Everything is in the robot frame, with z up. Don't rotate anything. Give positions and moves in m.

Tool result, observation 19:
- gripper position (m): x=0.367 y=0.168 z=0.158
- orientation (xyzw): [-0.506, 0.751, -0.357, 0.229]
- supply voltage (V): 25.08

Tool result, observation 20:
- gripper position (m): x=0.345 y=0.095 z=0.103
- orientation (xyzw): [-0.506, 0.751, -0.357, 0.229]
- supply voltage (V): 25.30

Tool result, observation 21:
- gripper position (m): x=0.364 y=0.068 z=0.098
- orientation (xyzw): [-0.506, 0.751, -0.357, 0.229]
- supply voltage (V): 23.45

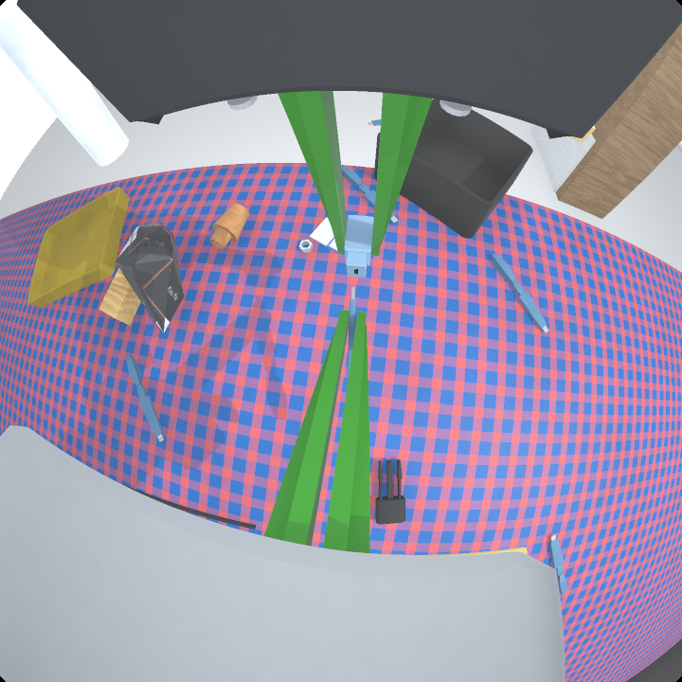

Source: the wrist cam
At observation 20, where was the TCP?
x=0.345 y=0.095 z=0.103
